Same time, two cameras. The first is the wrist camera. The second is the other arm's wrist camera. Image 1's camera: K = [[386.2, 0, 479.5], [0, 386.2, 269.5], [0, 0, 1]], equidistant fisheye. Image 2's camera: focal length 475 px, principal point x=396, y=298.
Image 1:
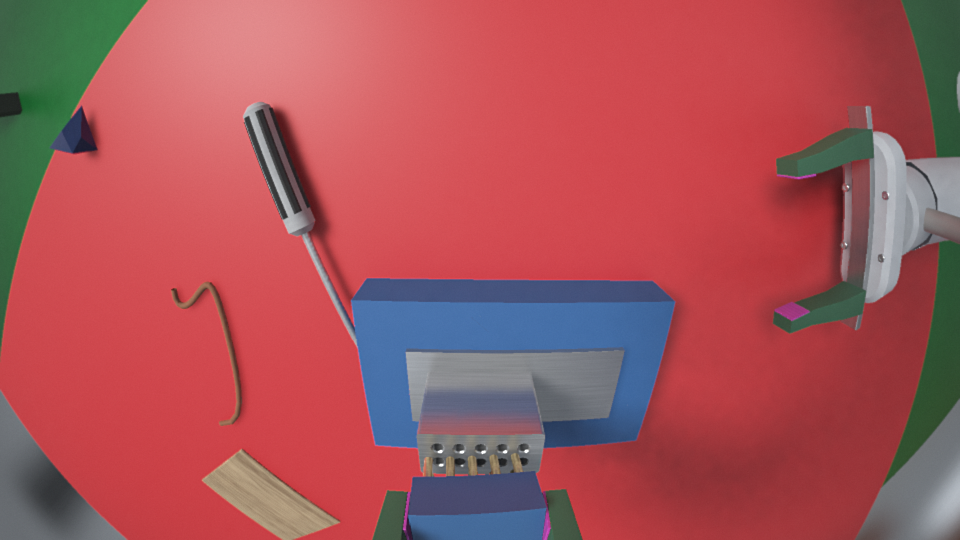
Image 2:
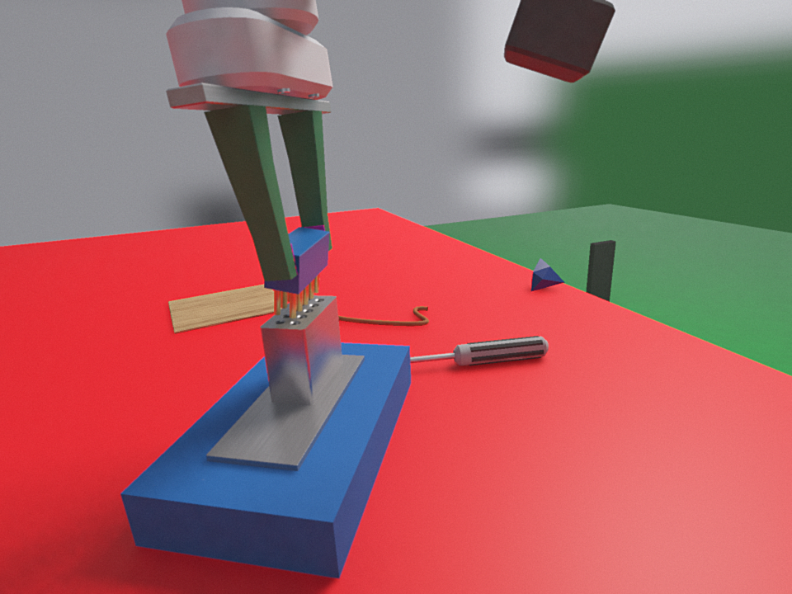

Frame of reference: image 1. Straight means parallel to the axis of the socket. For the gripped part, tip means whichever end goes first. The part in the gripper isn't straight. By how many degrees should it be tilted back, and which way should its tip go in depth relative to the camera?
10°, tip toward the camera

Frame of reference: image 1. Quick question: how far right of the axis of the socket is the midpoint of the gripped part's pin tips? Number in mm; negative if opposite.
-3

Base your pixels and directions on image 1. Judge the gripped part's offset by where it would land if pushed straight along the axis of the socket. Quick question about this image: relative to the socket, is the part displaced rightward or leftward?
It's displaced leftward.

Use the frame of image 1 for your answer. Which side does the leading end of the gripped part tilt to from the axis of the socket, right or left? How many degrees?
3° left

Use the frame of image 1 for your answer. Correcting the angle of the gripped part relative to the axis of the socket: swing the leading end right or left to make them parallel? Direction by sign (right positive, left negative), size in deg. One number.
+3

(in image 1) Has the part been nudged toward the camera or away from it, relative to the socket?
Away from it

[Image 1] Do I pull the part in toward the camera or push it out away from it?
Pull it in toward the camera, 3 mm.
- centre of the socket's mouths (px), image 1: x=480, y=455
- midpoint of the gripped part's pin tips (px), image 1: x=472, y=466
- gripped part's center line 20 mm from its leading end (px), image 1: x=475, y=503
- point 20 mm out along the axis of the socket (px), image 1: x=481, y=497
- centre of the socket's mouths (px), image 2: x=301, y=310
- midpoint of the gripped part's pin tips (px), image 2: x=297, y=302
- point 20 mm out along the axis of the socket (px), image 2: x=296, y=272
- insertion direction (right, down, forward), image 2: [0.05, 0.94, 0.33]
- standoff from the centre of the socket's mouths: 3 mm
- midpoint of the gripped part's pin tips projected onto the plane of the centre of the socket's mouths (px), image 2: x=298, y=308
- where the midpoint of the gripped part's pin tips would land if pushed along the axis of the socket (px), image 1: x=472, y=460

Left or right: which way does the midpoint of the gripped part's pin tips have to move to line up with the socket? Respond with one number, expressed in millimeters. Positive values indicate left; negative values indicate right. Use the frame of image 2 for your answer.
-1
